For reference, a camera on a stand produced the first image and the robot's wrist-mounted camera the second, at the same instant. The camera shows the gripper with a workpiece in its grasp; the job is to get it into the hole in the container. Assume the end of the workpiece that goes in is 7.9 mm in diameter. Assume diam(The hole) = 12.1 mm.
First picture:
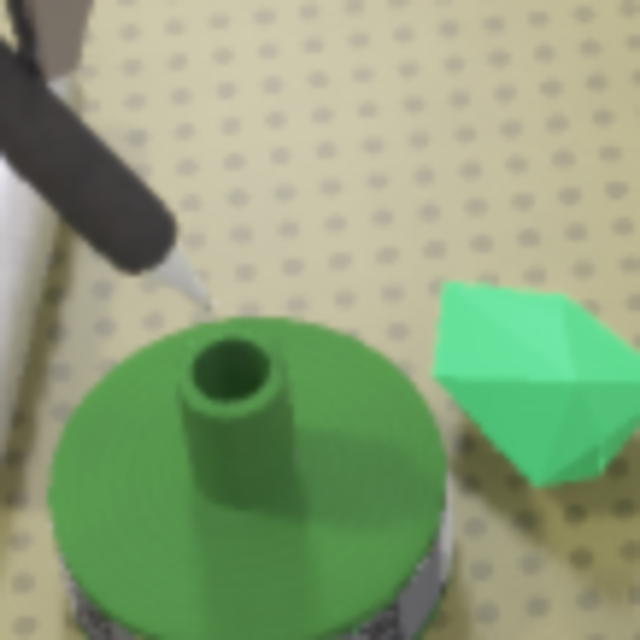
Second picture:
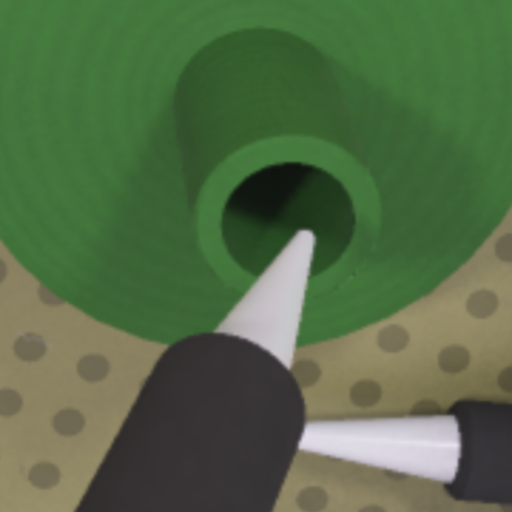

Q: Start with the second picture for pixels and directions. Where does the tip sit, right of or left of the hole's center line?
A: Right
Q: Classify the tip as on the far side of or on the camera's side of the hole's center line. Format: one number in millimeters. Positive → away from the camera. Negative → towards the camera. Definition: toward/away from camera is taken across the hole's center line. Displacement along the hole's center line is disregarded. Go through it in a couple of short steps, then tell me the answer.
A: The second picture: tip at (305, 238), hole at (288, 222)
The first picture: tip at (209, 305), hole at (230, 370)
Let g be the gap along the axis, d the offset away from the second picture's camera, and s the offset to the right in the second picture
s ≈ 1.1 mm
In the second picture it looks 1.6 mm out along the axis: 0.49 g + 0.87 d - 0.01 s = 1.6
In the first picture it looks 10.0 mm out along the axis: 0.59 g - 0.67 d + 0.46 s = 10.0
Solving: g = 11.1 mm, d = -4.4 mm
Answer: -4.4
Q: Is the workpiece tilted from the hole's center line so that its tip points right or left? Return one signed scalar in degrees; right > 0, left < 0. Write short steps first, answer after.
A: Tip at (305, 238)
30 mm back along its center line: (208, 442)
If it were straight, that would be at (363, 446)
The difference has a component of 149.3 px left
At about 14.22 px/mm, that's 149.3 / 14.22 = 10.5 mm
Its tail end leans asin(10.5 / 30) = 20° that way, so its tip points right
Answer: 20
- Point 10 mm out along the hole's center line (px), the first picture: (224, 331)
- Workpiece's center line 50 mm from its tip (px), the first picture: (66, 163)
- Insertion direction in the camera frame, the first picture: [0.05, 0.63, 0.78]
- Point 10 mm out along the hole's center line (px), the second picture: (303, 279)
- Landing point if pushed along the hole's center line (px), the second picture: (288, 177)
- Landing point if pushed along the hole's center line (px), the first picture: (216, 349)
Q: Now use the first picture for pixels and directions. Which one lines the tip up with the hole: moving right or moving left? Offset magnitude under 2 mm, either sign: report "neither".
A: neither
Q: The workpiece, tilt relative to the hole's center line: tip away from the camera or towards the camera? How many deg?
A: Away, 8°
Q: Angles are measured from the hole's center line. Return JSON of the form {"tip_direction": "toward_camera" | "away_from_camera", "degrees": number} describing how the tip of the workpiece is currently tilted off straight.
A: {"tip_direction": "away_from_camera", "degrees": 8}
